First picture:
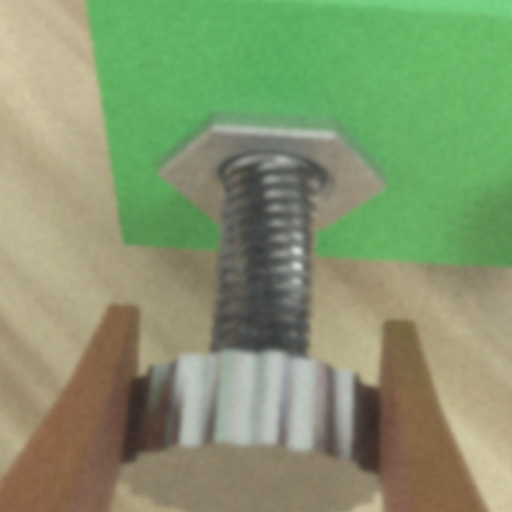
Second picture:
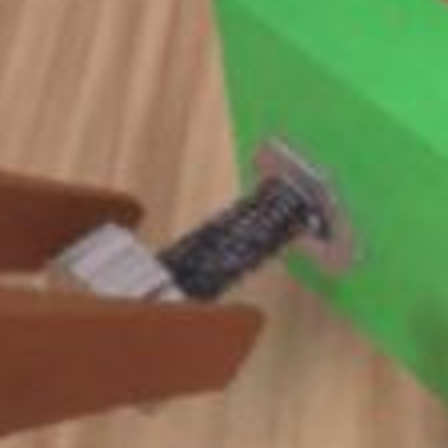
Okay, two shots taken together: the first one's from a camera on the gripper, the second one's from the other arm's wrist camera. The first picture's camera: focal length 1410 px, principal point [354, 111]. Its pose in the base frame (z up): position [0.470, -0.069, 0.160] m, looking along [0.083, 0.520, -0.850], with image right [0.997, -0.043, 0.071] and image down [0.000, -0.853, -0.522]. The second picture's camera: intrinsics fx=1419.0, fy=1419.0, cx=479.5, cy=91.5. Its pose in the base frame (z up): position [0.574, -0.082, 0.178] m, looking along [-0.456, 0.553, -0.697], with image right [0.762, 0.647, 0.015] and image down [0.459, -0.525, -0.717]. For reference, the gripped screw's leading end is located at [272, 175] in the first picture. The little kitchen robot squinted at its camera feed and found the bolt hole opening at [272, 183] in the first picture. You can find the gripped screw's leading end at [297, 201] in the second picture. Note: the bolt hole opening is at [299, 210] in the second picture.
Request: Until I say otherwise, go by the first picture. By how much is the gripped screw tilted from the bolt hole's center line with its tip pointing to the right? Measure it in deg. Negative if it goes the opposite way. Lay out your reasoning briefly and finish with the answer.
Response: Tip at [272, 175]
30 mm back along its center line: [252, 462]
If it were straight, that would be at [252, 462]
The difference has a component of 0.2 px to the left
At about 10.94 px/mm, that's 0.2 / 10.94 = 0.0 mm
Its tail end leans asin(0.0 / 30) = 0° that way
Answer: 0

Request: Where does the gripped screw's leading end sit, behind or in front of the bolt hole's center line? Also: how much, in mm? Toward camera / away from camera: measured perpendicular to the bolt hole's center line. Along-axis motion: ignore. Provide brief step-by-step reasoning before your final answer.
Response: The first picture: tip at [272, 175], bolt hole at [272, 183]
The second picture: tip at [297, 201], bolt hole at [299, 210]
Let g be the gap along the axis, d the offset away from the first picture's camera, and s the offset to the right in the first picture
s ≈ -0.1 mm
In the first picture it looks -0.8 mm out along the axis: 0.88 g + 0.48 d = -0.8
In the second picture it looks -1.1 mm across the axis (down is positive): 0.57 d + 0.82 s = -1.1
Solving: g = 0.1 mm, d = -1.8 mm
Answer: 1.8 mm in front

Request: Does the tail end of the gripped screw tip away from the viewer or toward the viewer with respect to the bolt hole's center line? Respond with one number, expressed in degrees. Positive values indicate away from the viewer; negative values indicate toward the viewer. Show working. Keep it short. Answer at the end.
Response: Tip at [272, 175]
30 mm back along its center line: [252, 462]
If it were straight, that would be at [252, 462]
The difference has a component of 0.2 px toward the viewer
At about 3.39 px/mm, that's 0.2 / 3.39 = 0.1 mm
Its tail end leans asin(0.1 / 30) = 0° that way
Answer: 0

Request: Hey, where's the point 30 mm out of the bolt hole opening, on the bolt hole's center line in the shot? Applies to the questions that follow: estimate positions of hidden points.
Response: [252, 467]

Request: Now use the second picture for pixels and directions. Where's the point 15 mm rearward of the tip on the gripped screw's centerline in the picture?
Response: [209, 262]

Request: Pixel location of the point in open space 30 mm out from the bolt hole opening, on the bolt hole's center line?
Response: [117, 337]

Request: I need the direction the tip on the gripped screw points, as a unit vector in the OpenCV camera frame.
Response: [0.70, -0.49, 0.52]

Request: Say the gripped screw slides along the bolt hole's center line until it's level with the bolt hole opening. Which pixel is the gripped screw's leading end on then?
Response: [298, 201]

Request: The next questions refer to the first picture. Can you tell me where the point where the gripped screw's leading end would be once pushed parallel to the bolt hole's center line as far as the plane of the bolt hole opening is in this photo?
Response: [272, 174]
